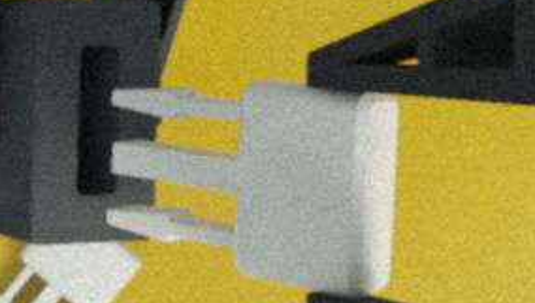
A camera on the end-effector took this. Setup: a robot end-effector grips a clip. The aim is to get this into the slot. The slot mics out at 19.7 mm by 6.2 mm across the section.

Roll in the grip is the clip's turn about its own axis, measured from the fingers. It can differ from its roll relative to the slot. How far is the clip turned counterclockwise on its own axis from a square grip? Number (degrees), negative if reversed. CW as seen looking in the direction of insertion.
1
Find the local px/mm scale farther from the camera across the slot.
6.6
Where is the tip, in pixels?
(123, 155)
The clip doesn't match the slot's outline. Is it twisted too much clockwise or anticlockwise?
anticlockwise
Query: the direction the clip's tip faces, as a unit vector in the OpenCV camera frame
[-0.77, -0.07, 0.64]
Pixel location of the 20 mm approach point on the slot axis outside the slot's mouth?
(182, 128)
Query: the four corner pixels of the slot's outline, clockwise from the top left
(80, 44), (120, 46), (116, 194), (76, 196)
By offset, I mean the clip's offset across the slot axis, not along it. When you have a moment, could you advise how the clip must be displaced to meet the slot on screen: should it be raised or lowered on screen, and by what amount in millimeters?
Raised, 4 mm
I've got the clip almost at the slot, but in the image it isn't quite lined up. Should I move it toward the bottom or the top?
top
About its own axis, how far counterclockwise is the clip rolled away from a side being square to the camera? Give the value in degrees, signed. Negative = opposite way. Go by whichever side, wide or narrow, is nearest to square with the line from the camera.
10
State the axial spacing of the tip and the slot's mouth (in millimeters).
7 mm
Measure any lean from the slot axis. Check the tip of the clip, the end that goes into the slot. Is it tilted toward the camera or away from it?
Toward the camera
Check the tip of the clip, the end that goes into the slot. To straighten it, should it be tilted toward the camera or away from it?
Away from it
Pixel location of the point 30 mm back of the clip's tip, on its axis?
(325, 187)
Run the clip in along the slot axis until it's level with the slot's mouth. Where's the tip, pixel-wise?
(95, 151)
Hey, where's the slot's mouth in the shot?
(98, 120)
